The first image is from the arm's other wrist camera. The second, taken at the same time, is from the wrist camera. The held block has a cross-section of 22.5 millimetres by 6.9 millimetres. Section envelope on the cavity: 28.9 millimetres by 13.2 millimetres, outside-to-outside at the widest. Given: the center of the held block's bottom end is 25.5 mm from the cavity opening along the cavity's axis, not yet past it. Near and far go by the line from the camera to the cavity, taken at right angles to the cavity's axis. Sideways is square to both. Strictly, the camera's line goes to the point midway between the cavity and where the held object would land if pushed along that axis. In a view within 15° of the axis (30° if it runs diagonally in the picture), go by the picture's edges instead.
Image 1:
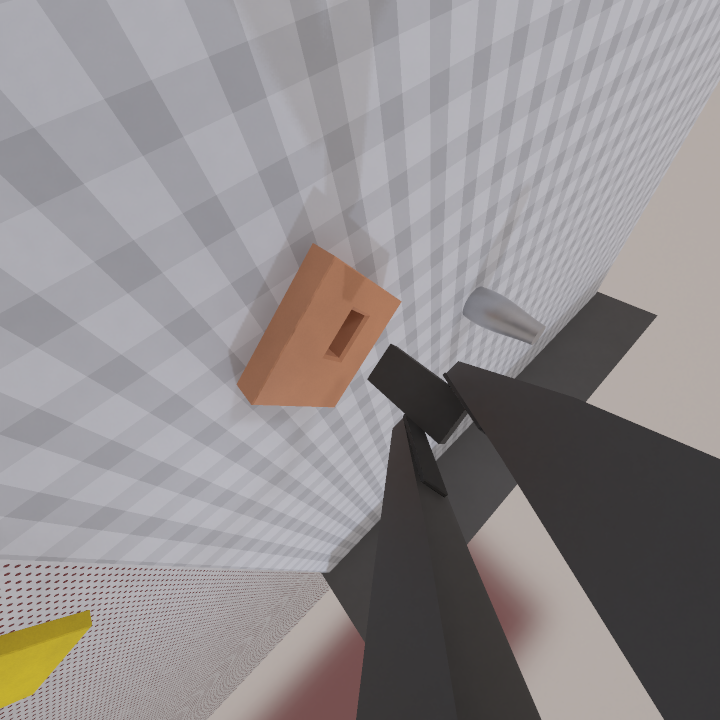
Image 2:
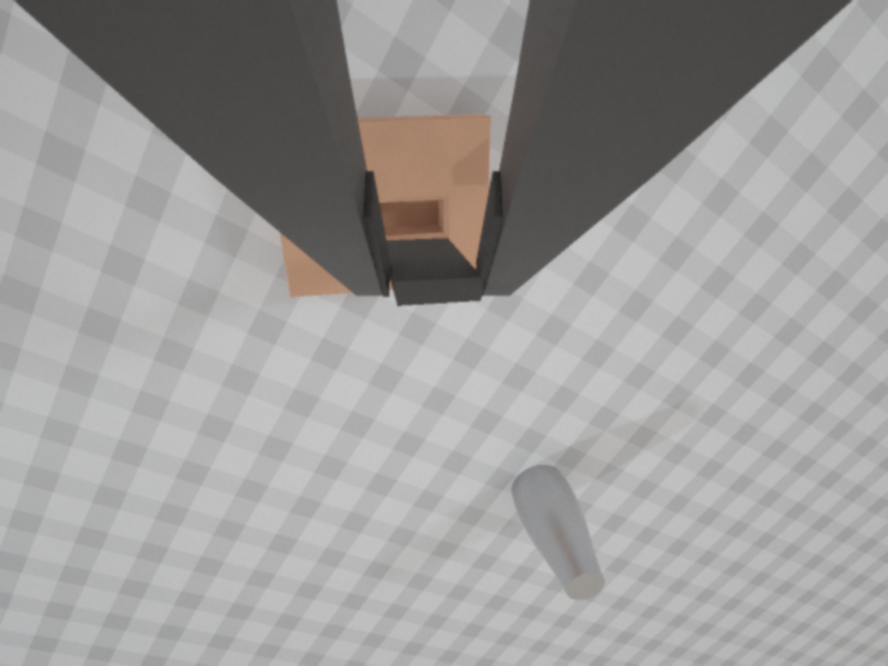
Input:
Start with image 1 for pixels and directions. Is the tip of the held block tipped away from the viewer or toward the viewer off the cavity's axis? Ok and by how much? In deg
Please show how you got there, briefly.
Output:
If it were straight, the held block would be seen about 61° from end-on
It's seen about 57° from end-on
Its rear end leans 61 - 57 = 4° toward the viewer, so its tip points away from the viewer
Answer: Away, 4°
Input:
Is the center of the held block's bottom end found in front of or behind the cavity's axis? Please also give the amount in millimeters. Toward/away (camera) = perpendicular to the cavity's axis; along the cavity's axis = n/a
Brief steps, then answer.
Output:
Image 1: tip at [381, 362], cavity at [346, 336]
Image 2: tip at [416, 248], cavity at [408, 219]
Let g be the gap along the axis, d the offset away from image 1's camera, and s the offset downward in image 1
s ≈ -0.7 mm
In image 1 it looks 22.9 mm out along the axis: 0.8 g + 0.61 d = 22.9
In image 2 it looks 10.2 mm out along the axis: 0.25 g + 0.8 d - 0.54 s = 10.2
Solving: g = 25.3 mm, d = 4.4 mm
Answer: Behind, 4.4 mm
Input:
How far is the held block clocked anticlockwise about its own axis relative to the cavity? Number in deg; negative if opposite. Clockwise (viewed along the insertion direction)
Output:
-1
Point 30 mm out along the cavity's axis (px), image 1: [383, 366]
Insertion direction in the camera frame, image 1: [-0.64, -0.54, 0.54]
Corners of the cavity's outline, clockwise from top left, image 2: [370, 204], [444, 200], [444, 233], [372, 238]
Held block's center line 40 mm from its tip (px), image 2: [434, 281]
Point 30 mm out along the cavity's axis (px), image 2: [417, 239]
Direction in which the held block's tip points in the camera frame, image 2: [-0.16, -0.38, 0.91]
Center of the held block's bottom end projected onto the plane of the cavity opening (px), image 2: [408, 230]
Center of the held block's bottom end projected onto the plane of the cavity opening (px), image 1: [351, 338]
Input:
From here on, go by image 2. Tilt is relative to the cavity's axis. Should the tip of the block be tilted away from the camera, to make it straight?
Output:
No
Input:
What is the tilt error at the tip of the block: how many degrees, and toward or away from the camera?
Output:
3° away from the camera
